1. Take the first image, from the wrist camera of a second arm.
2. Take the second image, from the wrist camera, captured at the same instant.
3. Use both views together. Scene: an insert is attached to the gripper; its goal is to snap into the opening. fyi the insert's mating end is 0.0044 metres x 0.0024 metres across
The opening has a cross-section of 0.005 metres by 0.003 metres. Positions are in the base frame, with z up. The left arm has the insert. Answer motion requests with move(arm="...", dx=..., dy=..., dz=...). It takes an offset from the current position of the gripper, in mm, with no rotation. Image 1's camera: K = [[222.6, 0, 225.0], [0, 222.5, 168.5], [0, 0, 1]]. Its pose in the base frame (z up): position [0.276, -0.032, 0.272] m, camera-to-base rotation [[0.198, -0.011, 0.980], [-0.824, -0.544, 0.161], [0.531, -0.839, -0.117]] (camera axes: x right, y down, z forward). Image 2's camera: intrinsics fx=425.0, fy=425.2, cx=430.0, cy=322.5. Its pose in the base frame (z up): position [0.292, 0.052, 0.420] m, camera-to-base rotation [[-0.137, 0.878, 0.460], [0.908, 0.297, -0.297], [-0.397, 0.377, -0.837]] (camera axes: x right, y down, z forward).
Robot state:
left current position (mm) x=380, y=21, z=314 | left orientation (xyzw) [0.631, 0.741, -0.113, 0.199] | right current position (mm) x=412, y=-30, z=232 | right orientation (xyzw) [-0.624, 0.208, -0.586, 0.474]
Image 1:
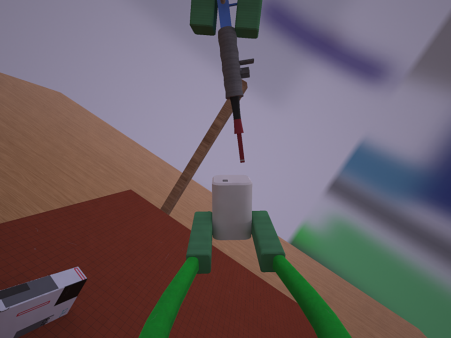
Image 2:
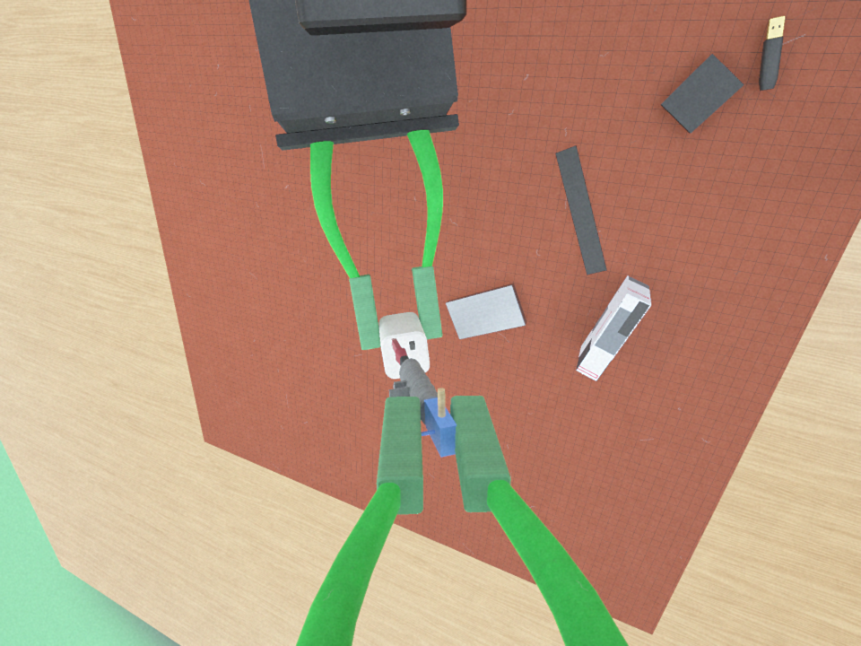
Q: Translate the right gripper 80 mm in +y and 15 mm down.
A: move(arm="right", dx=0, dy=80, dz=-15)
